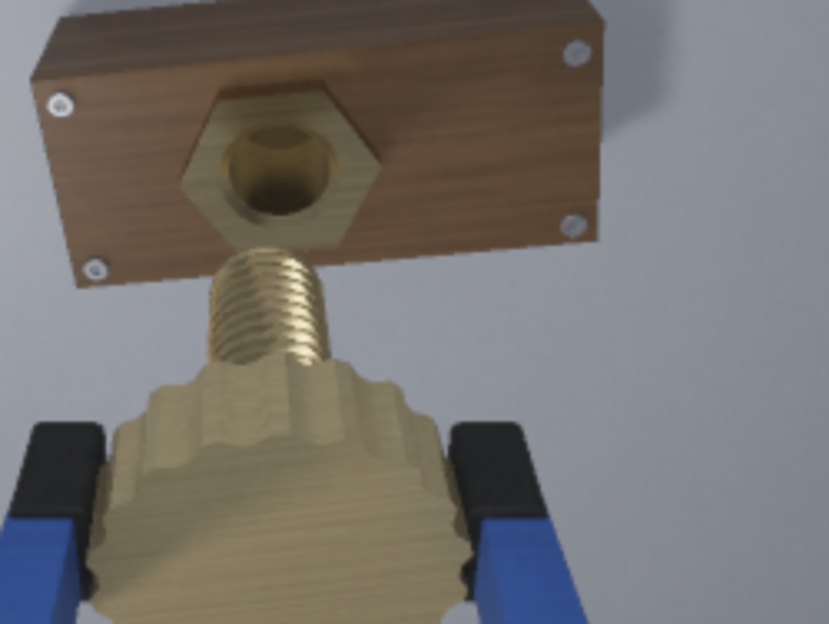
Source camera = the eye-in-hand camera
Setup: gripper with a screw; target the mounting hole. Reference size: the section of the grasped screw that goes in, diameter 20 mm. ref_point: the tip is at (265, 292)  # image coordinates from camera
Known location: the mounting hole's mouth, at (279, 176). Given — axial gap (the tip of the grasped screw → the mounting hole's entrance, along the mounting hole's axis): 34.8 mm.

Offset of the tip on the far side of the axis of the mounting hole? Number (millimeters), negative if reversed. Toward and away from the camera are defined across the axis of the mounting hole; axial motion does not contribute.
4
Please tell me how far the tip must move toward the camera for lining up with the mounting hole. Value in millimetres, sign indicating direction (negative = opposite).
4
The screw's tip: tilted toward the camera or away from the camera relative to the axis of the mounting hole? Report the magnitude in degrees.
2 deg toward
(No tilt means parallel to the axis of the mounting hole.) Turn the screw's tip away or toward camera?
away
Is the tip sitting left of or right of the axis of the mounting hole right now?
left
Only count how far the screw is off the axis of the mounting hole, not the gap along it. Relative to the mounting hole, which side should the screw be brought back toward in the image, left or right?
Right
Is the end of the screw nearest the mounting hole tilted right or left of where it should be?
left
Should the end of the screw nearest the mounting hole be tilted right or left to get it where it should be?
right
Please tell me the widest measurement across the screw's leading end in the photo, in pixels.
105
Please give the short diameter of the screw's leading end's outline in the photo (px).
85
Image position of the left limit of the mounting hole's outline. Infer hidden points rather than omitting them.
(228, 176)
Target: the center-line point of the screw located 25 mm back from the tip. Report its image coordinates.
(270, 389)
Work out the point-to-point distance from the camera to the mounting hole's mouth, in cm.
22.0 cm
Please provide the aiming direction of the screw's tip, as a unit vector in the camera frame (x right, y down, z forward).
[-0.03, -0.49, 0.87]
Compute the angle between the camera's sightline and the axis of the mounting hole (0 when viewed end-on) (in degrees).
28
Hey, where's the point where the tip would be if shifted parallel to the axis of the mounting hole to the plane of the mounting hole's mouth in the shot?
(266, 193)
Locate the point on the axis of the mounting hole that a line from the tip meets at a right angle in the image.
(281, 272)
